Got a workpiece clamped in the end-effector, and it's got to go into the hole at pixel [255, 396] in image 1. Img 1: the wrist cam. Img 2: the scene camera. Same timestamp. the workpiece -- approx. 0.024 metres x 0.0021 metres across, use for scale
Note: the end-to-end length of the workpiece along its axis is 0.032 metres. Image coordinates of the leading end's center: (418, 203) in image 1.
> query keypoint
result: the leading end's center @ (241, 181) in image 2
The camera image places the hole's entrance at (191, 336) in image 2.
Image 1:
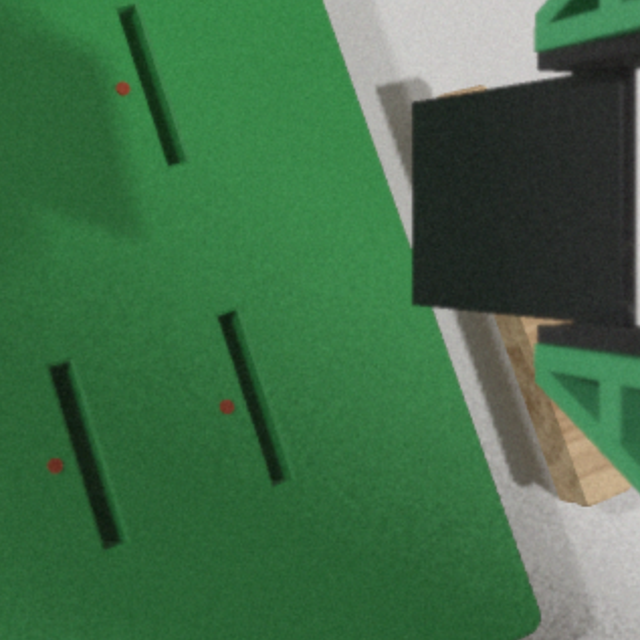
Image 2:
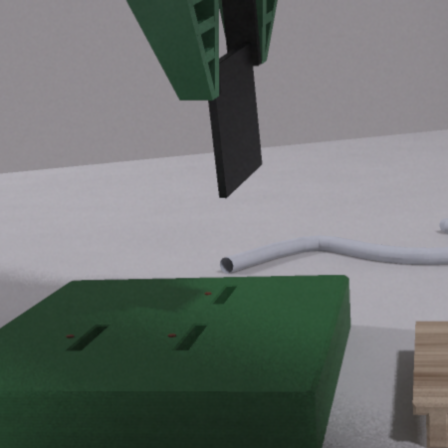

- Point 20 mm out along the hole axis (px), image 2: (186, 254)
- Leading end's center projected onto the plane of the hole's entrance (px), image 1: (286, 263)
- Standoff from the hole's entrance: 35.3 mm
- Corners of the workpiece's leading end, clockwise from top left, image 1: (411, 101), (426, 102), (426, 304), (411, 305)
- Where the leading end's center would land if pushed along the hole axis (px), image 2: (248, 319)
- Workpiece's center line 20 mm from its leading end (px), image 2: (233, 103)
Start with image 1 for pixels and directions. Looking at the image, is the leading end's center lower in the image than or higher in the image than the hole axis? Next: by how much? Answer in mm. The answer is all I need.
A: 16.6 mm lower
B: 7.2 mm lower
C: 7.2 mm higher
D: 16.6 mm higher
D
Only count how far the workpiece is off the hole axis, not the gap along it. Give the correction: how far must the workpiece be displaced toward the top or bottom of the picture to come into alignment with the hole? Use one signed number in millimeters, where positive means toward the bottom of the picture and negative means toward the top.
+16.6 mm
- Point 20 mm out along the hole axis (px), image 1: (322, 382)
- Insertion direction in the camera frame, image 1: [-0.32, 0.23, 0.92]
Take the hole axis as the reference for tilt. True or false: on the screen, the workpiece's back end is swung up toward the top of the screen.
False
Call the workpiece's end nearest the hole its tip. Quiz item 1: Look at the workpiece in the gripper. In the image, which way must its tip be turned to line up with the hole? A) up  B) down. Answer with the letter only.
B
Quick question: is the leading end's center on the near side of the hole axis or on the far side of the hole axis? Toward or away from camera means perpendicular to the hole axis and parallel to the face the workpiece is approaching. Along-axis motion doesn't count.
Far side
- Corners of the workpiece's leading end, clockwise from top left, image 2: (219, 198), (254, 165), (262, 165), (227, 198)
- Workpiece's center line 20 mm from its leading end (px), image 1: (538, 199)
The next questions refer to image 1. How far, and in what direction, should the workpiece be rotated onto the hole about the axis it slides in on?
14 degrees counterclockwise
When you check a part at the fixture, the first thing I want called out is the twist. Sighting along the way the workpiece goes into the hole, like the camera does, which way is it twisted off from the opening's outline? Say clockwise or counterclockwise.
clockwise
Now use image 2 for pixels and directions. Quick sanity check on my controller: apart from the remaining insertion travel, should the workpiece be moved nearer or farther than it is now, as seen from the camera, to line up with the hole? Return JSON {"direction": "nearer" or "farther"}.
{"direction": "nearer"}
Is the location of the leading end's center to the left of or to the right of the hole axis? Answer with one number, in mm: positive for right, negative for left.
14.4
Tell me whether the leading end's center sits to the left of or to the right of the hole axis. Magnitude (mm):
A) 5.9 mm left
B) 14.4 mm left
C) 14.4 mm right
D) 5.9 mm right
C
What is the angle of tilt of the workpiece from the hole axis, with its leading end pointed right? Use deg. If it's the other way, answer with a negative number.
3
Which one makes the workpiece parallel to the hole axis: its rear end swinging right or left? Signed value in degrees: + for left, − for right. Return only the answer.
-3
